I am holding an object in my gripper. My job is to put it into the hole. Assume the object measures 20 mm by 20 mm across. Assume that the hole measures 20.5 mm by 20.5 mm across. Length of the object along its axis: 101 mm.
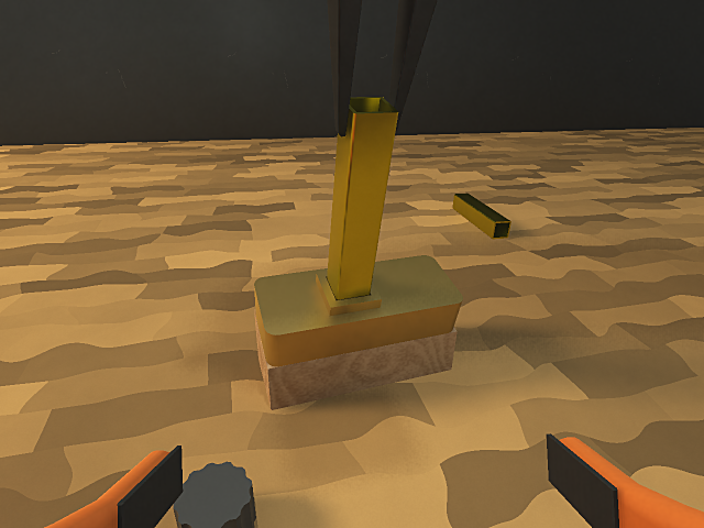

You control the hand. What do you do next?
It's lined up and straight, so guide it straight in.
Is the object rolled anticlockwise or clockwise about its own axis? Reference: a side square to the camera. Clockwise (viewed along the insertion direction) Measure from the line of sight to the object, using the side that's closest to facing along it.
anticlockwise
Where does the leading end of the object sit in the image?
(348, 285)
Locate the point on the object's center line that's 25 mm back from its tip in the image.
(352, 249)
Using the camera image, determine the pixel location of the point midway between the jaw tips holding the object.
(366, 133)
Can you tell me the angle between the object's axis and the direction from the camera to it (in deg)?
49
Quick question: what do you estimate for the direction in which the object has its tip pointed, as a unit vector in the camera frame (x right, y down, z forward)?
[-0.09, 0.79, 0.61]
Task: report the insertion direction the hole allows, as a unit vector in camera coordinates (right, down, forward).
[-0.09, 0.79, 0.61]
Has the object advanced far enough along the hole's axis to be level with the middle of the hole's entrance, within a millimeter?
yes
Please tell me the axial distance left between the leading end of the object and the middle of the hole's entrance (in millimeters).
0.2
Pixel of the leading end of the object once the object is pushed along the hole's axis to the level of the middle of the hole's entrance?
(348, 285)
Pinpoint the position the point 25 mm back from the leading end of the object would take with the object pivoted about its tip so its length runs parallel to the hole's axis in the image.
(352, 249)
